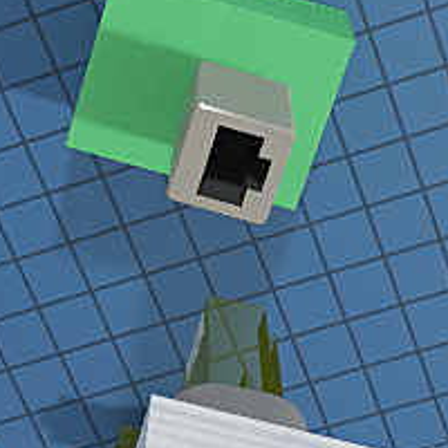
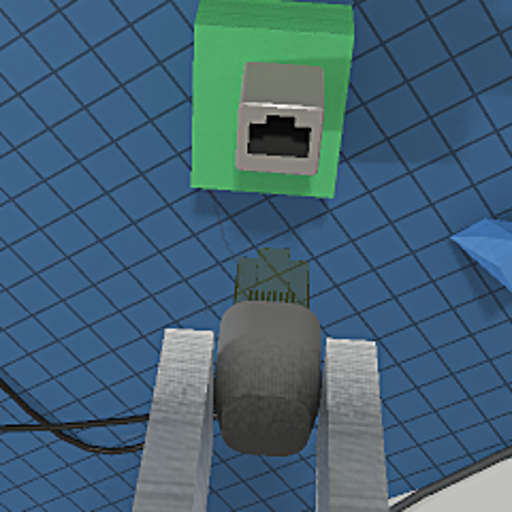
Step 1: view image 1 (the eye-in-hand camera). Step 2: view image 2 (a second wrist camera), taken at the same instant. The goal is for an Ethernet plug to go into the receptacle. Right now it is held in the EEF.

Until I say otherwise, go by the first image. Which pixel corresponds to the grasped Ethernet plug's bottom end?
[223, 342]

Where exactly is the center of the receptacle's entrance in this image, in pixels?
[230, 166]

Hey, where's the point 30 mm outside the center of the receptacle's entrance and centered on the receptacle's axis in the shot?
[227, 286]

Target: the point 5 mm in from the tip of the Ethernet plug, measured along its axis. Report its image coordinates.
[224, 373]

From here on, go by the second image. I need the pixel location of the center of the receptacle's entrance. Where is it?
[278, 140]

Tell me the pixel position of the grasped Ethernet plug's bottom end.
[272, 274]

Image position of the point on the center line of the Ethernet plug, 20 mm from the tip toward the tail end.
[268, 359]

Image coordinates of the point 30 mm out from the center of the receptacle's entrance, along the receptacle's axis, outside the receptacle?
[273, 234]

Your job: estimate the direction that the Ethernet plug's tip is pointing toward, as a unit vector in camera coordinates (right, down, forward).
[0.07, -0.52, 0.85]

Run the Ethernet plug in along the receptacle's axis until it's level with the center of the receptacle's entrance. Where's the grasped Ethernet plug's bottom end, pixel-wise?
[279, 141]

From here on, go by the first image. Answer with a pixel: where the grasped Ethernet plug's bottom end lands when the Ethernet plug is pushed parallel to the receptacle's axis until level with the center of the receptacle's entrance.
[228, 167]

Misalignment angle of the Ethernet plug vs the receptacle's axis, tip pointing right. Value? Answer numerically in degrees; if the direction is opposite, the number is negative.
-3

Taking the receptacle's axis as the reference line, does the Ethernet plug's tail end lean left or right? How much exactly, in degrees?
3° right

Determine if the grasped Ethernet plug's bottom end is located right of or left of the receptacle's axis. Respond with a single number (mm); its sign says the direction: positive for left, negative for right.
0
